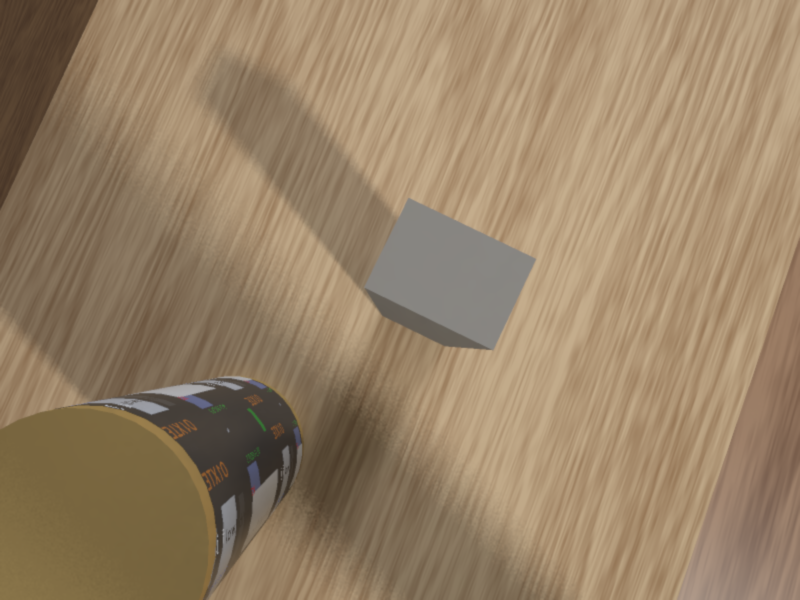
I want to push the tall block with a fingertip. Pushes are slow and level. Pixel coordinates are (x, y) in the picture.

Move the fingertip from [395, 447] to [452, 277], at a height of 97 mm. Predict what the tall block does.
It starts to tip over.

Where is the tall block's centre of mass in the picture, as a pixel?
[432, 297]
